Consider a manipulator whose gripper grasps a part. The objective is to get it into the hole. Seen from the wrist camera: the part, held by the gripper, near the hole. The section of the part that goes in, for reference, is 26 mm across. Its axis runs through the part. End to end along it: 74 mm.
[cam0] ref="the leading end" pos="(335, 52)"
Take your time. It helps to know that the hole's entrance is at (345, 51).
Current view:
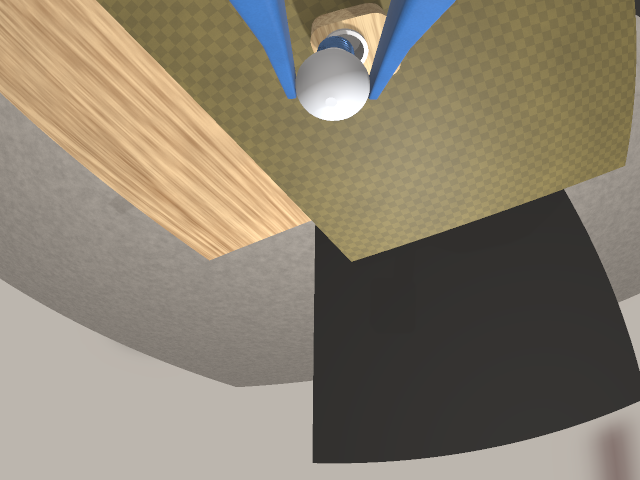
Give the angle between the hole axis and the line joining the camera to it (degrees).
21 degrees

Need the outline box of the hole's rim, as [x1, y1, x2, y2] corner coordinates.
[326, 34, 363, 67]

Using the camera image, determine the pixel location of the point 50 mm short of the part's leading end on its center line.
(333, 82)

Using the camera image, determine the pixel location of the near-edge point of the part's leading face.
(333, 36)

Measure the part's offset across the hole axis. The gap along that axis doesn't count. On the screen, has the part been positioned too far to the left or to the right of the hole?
It has been positioned too far to the left.

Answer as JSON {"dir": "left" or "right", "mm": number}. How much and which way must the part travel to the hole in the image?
{"dir": "right", "mm": 6.7}

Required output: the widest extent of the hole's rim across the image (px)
38 px

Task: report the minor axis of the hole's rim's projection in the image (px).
33 px

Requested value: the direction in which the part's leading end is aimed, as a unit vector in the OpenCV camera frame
[0.07, -0.80, 0.60]

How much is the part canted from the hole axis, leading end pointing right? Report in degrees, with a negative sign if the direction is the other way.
+4

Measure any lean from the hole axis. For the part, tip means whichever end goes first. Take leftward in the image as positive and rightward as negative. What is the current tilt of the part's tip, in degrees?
-4°

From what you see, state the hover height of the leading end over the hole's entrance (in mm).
4.9 mm

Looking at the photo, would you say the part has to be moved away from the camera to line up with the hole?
Yes

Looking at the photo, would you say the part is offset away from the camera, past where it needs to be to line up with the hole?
No

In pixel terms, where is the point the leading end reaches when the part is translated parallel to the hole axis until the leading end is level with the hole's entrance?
(335, 49)
